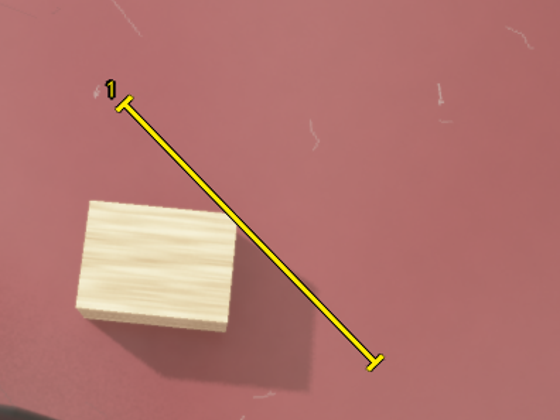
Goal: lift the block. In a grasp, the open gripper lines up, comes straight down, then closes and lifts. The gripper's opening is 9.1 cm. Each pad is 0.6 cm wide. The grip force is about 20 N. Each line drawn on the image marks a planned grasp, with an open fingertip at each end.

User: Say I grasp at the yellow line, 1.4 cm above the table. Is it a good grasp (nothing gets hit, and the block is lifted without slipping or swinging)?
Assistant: No.
